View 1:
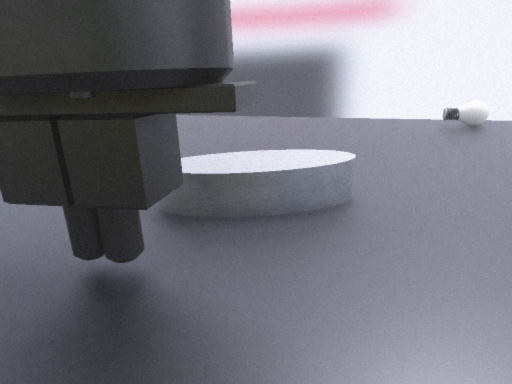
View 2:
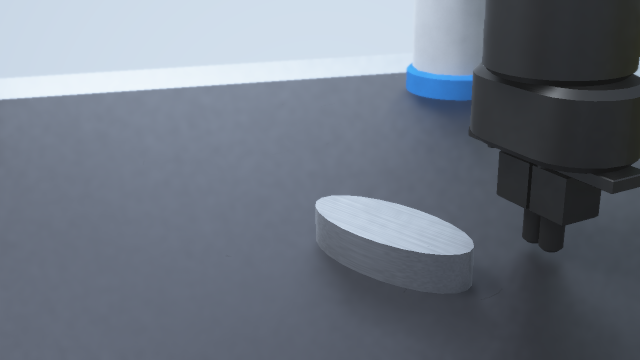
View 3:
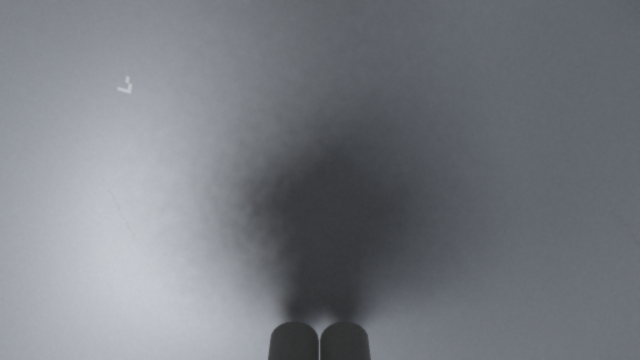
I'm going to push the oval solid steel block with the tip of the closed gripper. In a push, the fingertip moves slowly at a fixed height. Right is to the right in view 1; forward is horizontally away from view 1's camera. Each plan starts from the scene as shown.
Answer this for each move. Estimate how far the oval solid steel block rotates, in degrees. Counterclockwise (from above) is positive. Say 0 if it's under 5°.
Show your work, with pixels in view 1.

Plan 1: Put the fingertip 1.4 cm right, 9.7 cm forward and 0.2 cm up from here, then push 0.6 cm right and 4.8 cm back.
Center of mass: (255, 180)
Path: (200, 170) to (196, 196)
Looking along the push, its line passes 2.7 cm right of the center of mass.
Pushing on the right turns it counterclockwise.
Answer: 42

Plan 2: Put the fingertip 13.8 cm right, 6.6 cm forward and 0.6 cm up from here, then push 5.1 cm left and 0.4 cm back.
Center of mass: (255, 180)
Path: (448, 165) to (343, 172)
Looking along the push, its line passes 0.1 cm left of the center of mass.
That leaves almost no lever to turn it.
Answer: 0
